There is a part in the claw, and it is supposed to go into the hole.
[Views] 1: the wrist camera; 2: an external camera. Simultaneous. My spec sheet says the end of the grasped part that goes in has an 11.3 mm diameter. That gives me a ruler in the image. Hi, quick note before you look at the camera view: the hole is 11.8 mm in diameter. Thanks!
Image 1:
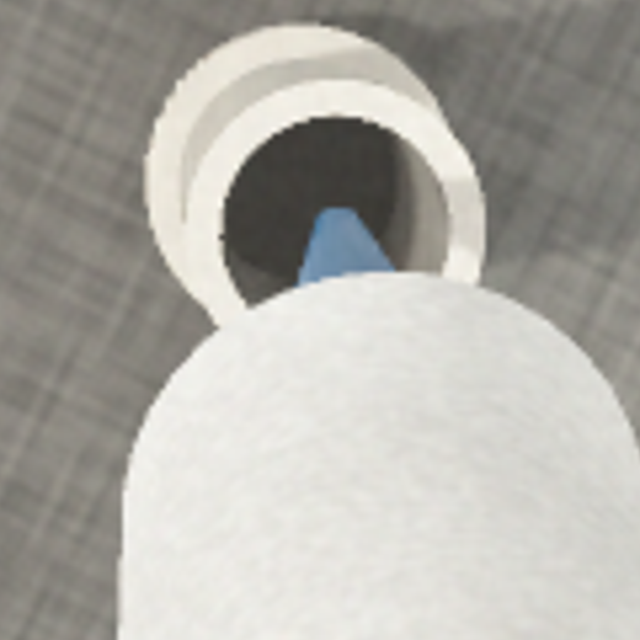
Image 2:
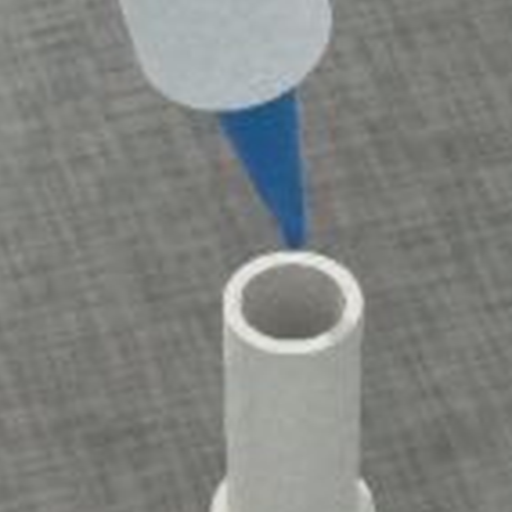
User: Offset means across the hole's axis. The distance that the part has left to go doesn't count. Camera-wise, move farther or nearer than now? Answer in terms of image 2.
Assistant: Nearer
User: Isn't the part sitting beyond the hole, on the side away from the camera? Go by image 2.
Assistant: Yes
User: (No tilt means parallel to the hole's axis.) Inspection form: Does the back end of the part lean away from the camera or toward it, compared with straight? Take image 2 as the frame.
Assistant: The back end leans 9° toward the camera.
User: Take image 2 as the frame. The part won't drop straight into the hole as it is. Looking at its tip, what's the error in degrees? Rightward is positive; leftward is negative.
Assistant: +10°
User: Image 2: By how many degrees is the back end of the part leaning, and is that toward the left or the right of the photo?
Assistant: 10°, toward the left.
